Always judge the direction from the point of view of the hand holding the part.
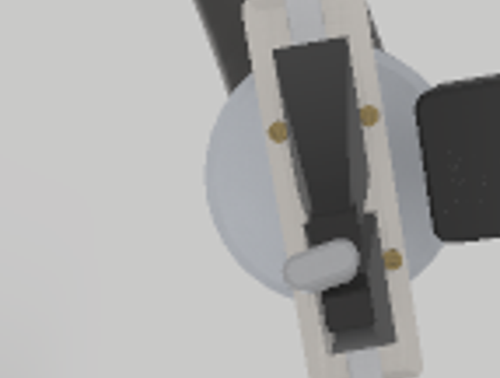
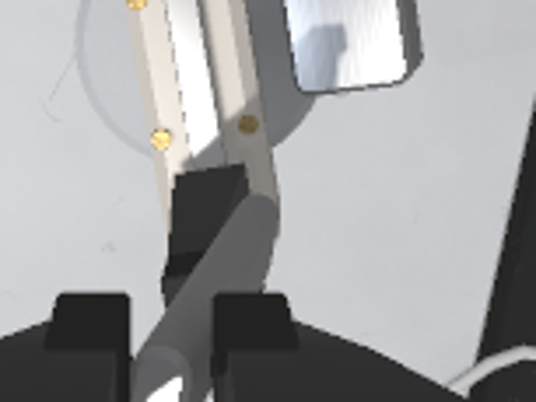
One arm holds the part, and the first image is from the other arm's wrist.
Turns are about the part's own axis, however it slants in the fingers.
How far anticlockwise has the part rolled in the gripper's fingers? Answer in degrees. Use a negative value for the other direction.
-9
